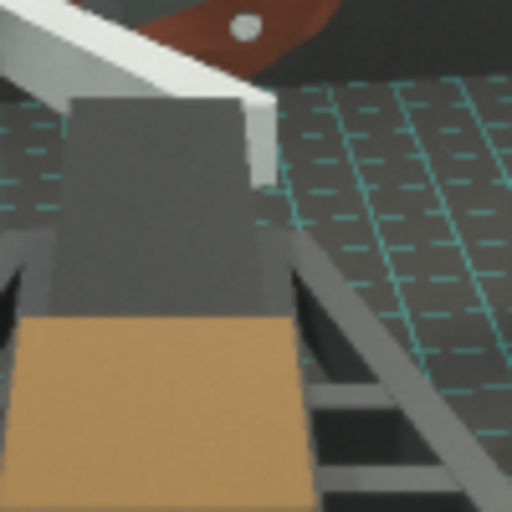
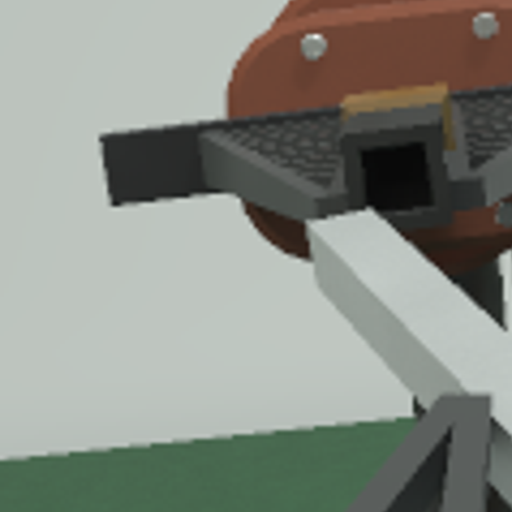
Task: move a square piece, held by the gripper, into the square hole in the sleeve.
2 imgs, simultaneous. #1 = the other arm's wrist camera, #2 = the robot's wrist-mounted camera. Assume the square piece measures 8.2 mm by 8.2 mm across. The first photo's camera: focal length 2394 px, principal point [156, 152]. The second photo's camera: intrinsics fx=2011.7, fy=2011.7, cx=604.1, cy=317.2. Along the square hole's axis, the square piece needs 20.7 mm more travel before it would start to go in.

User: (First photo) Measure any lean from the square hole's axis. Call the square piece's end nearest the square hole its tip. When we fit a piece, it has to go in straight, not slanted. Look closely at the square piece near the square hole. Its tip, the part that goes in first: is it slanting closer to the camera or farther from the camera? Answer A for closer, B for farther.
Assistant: A
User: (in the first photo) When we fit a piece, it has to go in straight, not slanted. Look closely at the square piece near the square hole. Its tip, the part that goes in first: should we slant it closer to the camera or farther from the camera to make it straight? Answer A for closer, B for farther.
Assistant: B
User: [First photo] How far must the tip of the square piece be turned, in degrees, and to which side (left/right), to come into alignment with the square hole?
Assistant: 17 degrees, left
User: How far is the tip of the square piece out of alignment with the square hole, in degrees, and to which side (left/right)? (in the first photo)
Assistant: 17 degrees, right
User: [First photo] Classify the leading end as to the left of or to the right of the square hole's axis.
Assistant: Right
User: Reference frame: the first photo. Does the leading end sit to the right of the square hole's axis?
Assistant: Yes
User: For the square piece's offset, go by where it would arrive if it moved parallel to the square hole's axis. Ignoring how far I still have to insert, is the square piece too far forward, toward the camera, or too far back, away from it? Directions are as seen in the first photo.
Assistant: It's too far back.
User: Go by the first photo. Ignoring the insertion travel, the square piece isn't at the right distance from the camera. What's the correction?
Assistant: Bring it closer to the camera.
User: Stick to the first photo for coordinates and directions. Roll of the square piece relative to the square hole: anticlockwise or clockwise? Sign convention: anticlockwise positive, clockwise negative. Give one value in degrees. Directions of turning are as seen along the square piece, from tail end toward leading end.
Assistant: +2
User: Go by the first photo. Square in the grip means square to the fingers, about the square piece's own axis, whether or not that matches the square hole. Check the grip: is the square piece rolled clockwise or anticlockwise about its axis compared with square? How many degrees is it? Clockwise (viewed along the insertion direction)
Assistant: Anticlockwise, 7 degrees
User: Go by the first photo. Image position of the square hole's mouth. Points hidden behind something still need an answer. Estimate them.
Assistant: [156, 177]
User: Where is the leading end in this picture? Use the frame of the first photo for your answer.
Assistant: [234, 146]
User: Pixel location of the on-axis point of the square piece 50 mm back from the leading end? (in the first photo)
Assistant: [91, 69]
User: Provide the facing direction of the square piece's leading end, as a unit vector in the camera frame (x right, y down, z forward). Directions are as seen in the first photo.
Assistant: [0.28, 0.17, -0.94]
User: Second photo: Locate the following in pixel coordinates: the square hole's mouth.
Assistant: [396, 179]
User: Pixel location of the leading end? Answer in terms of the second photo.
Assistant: [342, 246]
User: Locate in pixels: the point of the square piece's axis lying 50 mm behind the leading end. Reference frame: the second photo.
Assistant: [472, 378]
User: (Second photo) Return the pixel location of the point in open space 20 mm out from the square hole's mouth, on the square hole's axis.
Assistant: [393, 196]
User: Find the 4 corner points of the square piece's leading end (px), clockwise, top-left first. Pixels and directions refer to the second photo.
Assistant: [309, 224], [367, 211], [375, 268], [318, 280]
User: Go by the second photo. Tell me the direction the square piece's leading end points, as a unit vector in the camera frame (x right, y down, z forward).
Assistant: [-0.38, -0.30, 0.88]
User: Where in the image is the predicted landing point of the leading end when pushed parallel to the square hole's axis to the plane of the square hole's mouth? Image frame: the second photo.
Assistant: [349, 225]
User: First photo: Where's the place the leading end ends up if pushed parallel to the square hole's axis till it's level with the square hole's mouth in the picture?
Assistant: [242, 238]
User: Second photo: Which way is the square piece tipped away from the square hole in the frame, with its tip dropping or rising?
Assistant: rising
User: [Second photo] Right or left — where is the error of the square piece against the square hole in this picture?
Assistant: Left
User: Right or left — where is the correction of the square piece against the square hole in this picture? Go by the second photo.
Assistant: Right
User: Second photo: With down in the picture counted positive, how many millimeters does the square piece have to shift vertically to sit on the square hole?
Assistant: -6.1 mm
